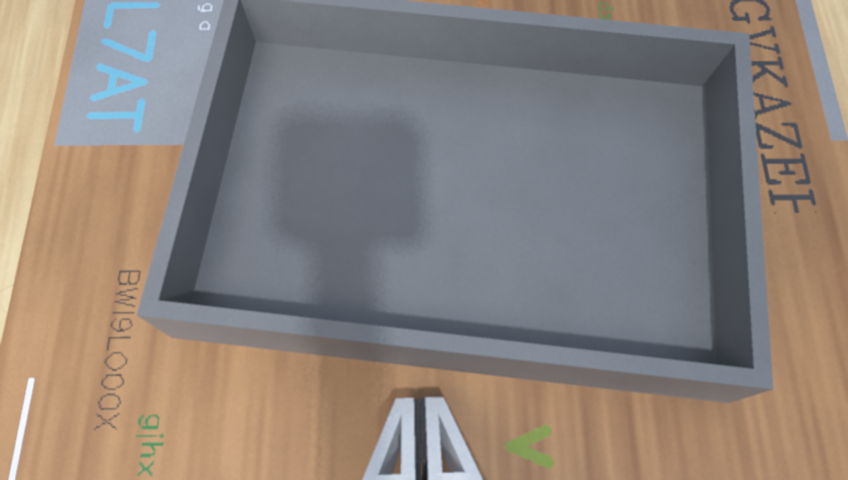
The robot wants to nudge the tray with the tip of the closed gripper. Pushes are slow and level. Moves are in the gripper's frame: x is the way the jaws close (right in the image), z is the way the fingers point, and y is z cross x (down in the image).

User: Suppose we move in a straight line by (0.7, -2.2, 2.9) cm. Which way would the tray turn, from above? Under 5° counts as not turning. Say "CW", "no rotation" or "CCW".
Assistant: no rotation
